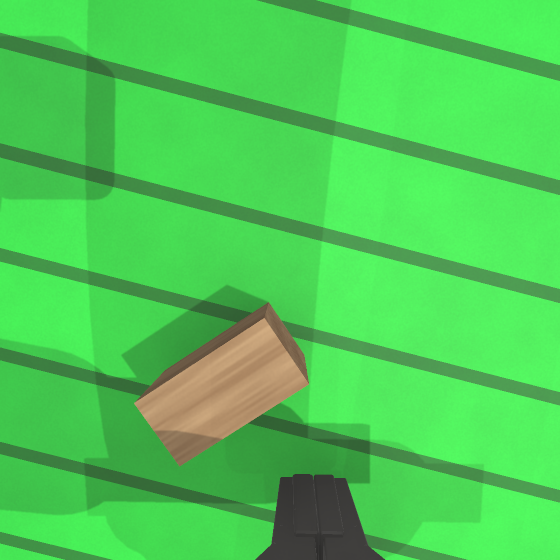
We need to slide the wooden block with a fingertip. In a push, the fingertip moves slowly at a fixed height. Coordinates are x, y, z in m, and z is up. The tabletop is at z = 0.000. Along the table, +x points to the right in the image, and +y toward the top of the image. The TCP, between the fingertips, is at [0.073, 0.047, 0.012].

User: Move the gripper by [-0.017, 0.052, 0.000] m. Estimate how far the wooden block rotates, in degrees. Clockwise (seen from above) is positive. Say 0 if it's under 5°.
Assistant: -46

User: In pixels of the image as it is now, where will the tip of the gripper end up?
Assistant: [263, 345]

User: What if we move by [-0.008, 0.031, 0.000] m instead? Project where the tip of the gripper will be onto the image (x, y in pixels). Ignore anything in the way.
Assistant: [290, 407]

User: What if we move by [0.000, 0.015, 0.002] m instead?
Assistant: [313, 455]
